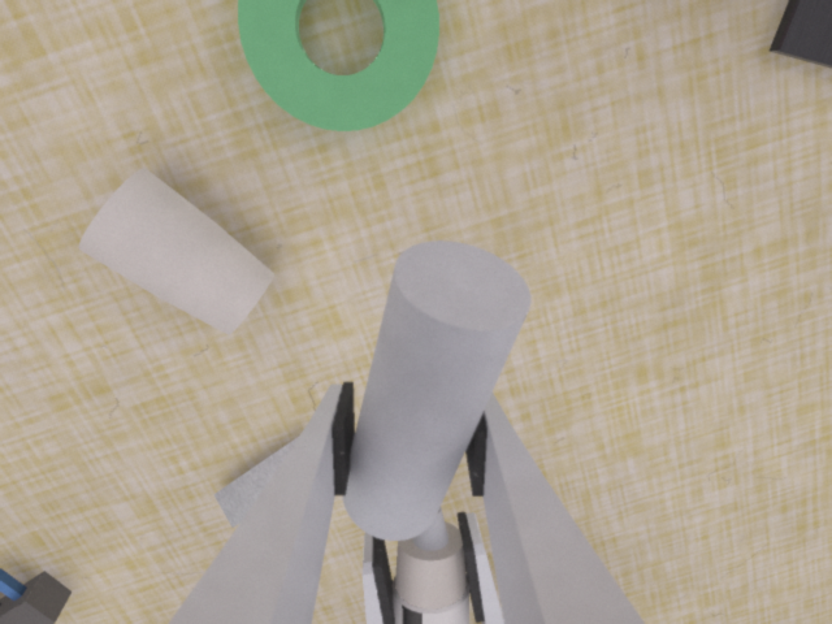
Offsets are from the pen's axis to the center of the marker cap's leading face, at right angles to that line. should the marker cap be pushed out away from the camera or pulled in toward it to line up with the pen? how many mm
pushed out away from the camera, 3.3 mm

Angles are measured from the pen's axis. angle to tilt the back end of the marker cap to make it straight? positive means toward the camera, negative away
-26°

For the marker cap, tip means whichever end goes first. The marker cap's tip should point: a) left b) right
b

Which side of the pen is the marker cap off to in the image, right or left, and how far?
Left, 8.2 mm
